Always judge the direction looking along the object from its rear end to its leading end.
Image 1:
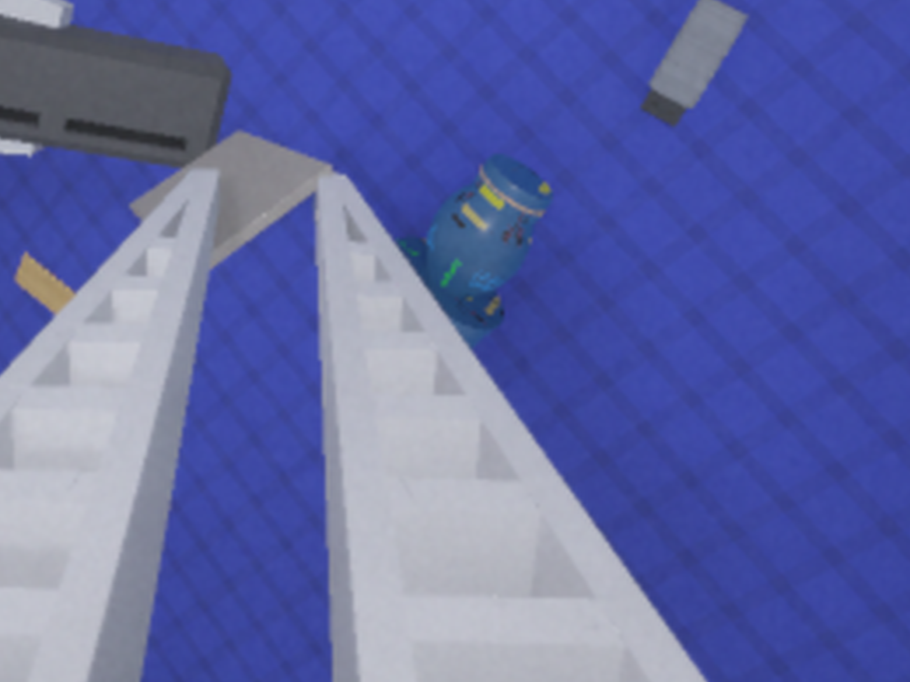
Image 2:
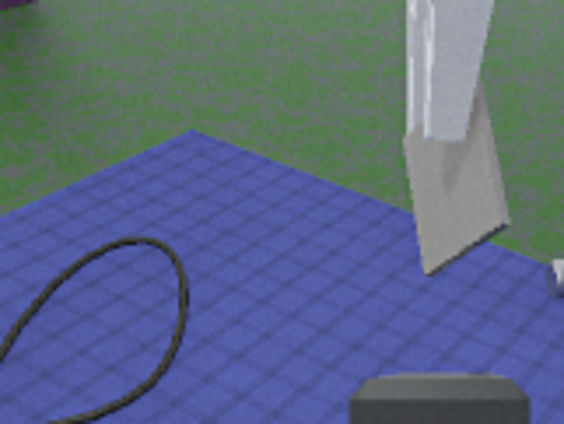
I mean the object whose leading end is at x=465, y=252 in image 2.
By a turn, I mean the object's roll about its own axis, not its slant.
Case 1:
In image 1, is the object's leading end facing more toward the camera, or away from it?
Away
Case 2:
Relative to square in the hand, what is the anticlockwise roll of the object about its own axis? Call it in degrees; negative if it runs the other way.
+29.4
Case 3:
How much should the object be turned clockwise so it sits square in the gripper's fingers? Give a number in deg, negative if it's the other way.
+29.4
